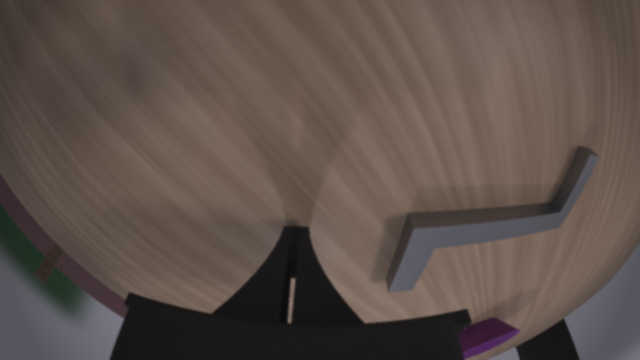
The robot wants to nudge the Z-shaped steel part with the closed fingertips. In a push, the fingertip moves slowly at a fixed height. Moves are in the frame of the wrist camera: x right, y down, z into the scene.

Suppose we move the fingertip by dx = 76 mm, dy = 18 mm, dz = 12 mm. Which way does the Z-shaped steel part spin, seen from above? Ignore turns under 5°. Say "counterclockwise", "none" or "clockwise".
counterclockwise
